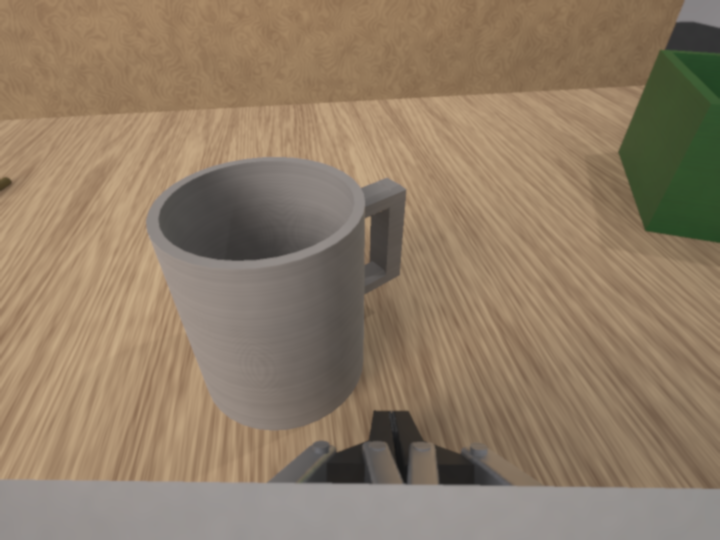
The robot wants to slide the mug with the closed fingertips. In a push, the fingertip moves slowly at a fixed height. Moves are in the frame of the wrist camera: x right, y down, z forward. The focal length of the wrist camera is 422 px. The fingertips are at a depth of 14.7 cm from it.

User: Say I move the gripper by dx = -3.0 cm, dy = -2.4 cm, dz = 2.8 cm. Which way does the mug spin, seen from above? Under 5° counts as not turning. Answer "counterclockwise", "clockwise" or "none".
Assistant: none
